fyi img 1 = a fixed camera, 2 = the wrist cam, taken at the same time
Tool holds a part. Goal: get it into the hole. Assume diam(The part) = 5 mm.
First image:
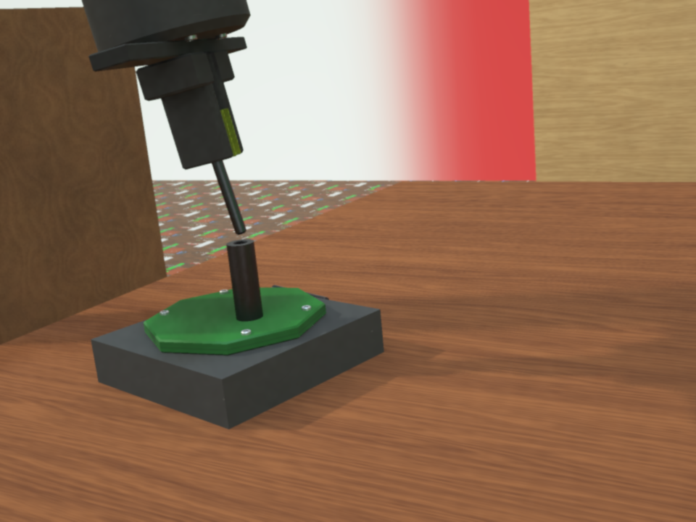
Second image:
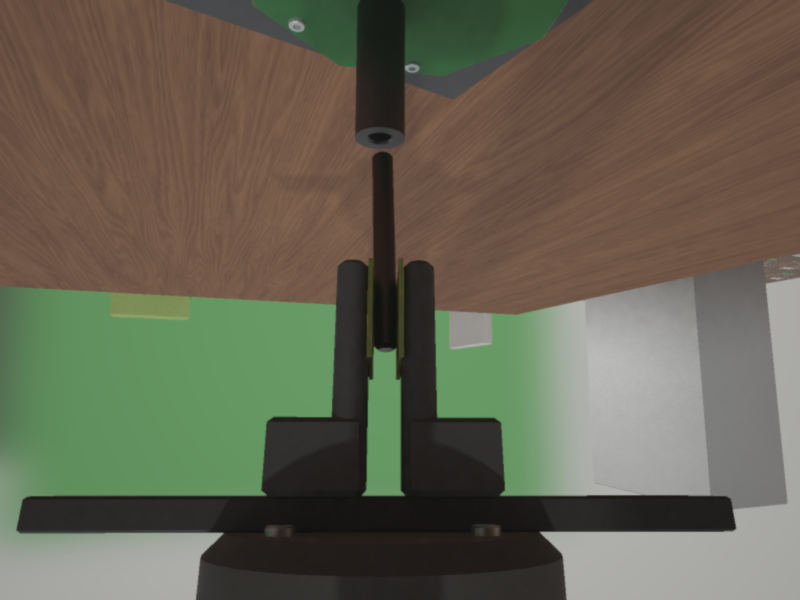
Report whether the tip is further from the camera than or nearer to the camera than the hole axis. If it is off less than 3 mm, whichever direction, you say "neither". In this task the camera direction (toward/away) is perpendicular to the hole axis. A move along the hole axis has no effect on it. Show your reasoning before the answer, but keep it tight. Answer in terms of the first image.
The first image: tip at (241, 233), hole at (240, 242)
The second image: tip at (382, 155), hole at (379, 138)
Let g be the gap along the axis, d the offset away from the first image's camera, and s the offset to the right in the first image
s ≈ 1.2 mm
In the first image it looks 3.7 mm out along the axis: 0.98 g + 0.22 d = 3.7
In the second image it looks 0.6 mm across the axis (right is positive): 0.93 d + 0.36 s = 0.6
Solving: g = 3.7 mm, d = 0.2 mm
Answer: neither

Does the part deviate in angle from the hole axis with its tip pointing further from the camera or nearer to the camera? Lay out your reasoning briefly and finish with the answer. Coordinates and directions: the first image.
If it were straight, the part would be seen about 78° from end-on
It's seen about 84° from end-on
Its back end leans 84 - 78 = 6° further from the camera, so its tip points nearer to the camera
Answer: nearer

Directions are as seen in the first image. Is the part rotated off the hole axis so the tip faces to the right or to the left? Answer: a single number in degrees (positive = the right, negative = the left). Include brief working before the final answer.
Tip at (241, 233)
30 mm back along its center line: (218, 167)
If it were straight, that would be at (232, 164)
The difference has a component of 14.2 px to the left
At about 2.38 px/mm, that's 14.2 / 2.38 = 6.0 mm
Its back end leans asin(6.0 / 30) = 12° that way, so its tip points to the right
Answer: 12

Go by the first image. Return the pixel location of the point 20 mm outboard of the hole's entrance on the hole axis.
(234, 197)

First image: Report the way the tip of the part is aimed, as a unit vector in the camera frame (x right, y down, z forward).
[0.30, 0.94, 0.17]

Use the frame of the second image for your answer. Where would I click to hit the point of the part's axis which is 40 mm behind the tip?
(385, 311)

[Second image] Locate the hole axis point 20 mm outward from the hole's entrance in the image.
(379, 219)

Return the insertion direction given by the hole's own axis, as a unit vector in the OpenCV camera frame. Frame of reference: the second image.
[0.00, -0.99, 0.15]

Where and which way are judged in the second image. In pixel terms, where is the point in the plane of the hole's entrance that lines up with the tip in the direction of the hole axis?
(382, 140)

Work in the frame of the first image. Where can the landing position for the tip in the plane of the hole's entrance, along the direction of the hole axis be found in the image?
(242, 242)
